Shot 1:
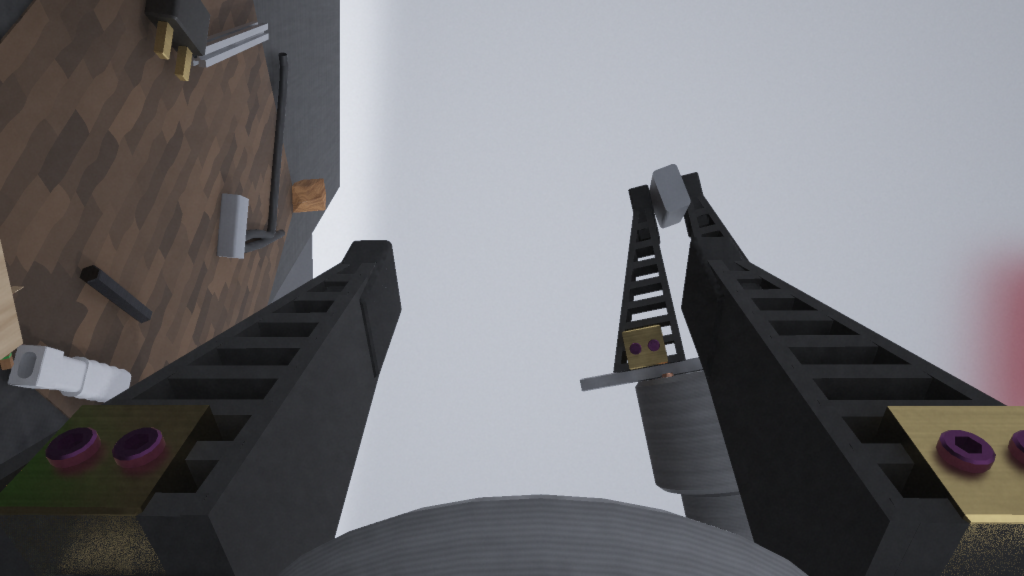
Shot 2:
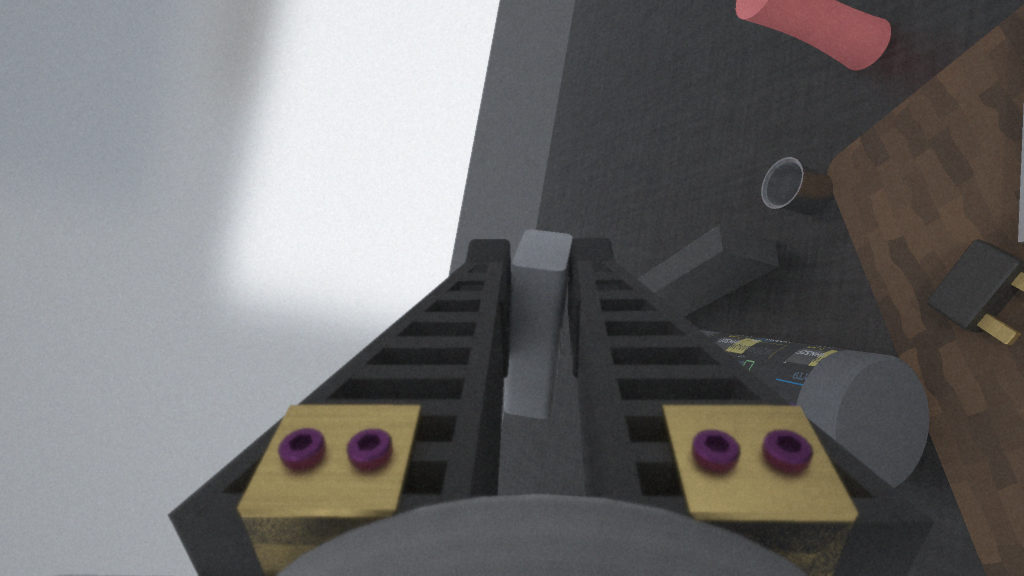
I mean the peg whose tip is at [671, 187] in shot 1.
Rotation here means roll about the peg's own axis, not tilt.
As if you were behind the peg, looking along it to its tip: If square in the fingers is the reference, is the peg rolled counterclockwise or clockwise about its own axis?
Clockwise
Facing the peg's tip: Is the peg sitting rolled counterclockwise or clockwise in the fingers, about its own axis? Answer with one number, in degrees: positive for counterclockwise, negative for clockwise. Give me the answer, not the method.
8
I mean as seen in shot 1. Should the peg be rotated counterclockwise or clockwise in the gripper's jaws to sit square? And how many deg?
Clockwise, 8°
